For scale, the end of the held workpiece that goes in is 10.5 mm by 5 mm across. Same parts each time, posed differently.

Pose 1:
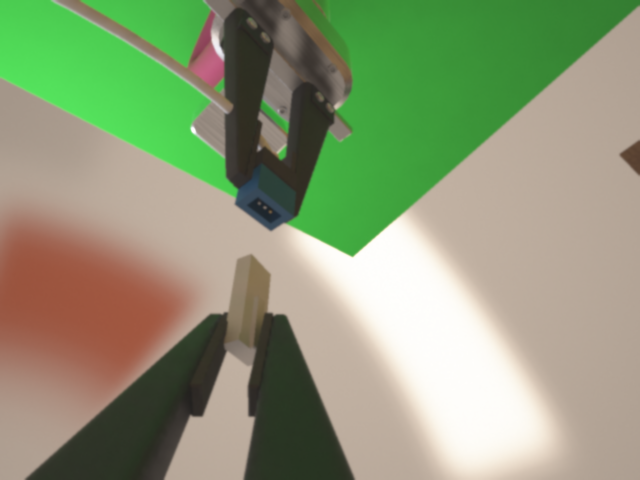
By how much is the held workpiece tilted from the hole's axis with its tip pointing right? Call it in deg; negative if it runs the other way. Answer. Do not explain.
-1
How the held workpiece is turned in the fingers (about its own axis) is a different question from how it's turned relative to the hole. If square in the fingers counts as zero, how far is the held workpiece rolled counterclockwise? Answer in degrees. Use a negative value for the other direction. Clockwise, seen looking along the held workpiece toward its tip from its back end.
29
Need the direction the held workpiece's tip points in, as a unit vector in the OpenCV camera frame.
[-0.01, -0.72, 0.70]

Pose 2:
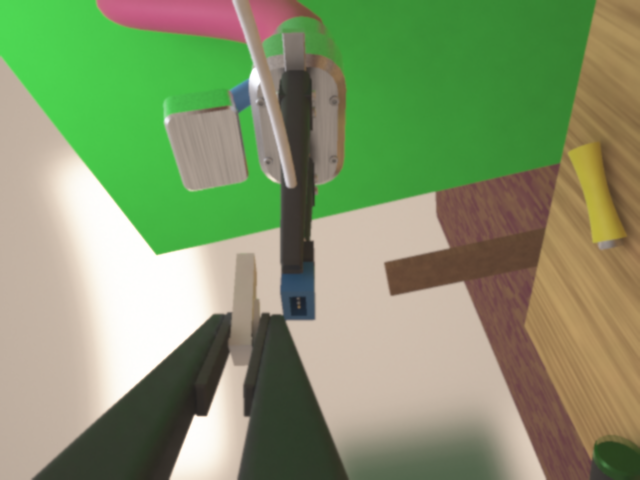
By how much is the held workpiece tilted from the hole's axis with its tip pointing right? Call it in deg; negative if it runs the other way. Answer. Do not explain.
-4
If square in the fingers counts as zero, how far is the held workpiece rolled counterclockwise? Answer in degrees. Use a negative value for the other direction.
0
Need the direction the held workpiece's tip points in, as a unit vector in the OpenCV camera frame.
[-0.06, -0.77, 0.63]

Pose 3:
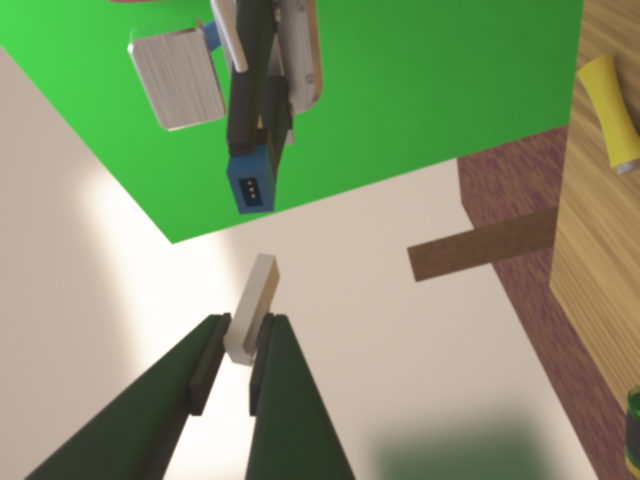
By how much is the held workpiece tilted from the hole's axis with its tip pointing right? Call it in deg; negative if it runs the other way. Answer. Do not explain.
12
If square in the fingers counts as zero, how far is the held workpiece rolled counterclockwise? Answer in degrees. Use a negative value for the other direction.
6
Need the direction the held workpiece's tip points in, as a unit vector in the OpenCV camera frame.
[0.22, -0.75, 0.62]

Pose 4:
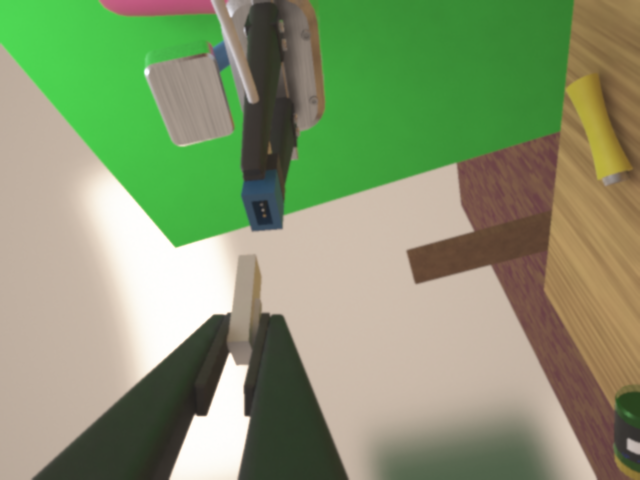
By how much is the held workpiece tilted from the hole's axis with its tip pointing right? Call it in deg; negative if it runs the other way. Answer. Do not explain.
-2
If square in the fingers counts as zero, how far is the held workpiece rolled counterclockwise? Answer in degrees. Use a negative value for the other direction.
6
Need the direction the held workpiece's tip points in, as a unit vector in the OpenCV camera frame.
[-0.03, -0.73, 0.69]

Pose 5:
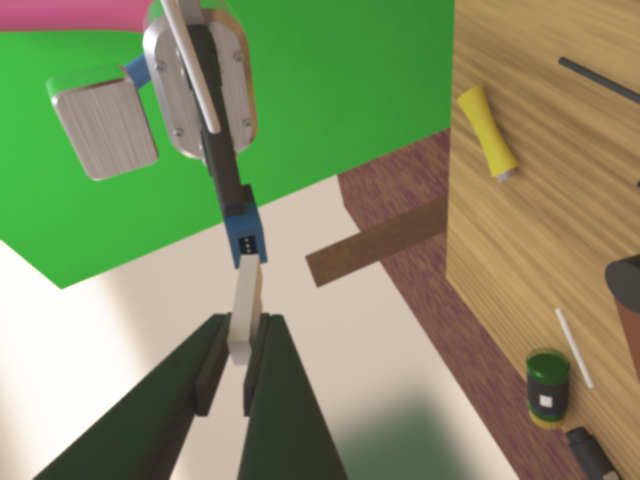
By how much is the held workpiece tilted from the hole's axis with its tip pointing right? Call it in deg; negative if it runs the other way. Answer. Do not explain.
16
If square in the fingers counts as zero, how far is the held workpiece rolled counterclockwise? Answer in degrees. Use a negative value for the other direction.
3
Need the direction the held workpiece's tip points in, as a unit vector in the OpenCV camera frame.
[-0.01, -0.72, 0.70]

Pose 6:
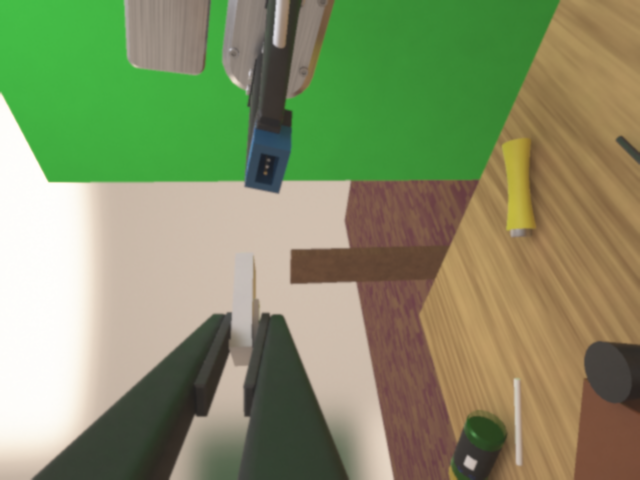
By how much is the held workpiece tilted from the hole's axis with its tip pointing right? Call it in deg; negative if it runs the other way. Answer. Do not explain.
-4
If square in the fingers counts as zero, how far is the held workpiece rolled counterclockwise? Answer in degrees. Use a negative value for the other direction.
0
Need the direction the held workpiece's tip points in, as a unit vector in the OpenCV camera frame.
[-0.07, -0.79, 0.61]

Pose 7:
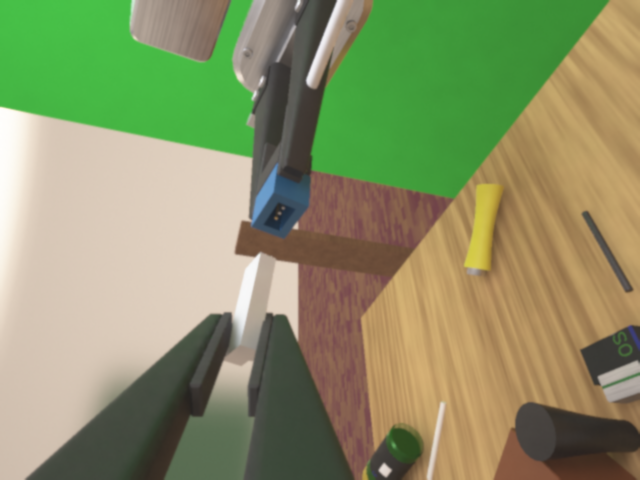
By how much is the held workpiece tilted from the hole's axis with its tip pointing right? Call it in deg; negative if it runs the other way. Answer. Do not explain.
3
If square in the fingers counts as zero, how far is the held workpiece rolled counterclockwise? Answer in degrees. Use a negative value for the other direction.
-29
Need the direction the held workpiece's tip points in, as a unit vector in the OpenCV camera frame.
[0.09, -0.77, 0.63]

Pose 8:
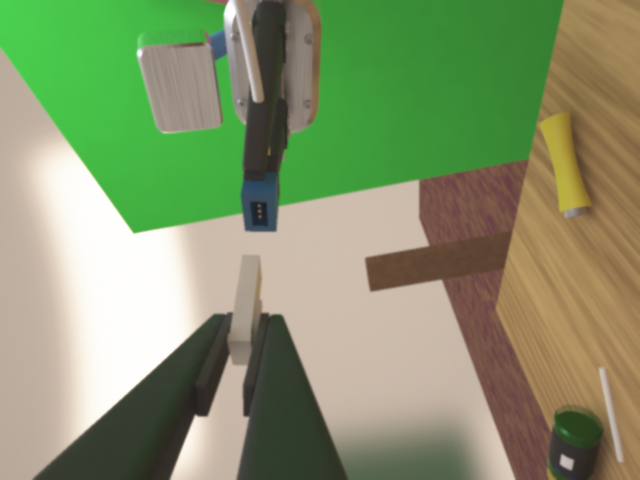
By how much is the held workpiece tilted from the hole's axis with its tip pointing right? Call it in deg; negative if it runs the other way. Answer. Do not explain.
0
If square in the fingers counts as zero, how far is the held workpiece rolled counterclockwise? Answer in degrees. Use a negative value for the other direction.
0
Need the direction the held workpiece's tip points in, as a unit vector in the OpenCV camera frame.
[-0.01, -0.72, 0.70]
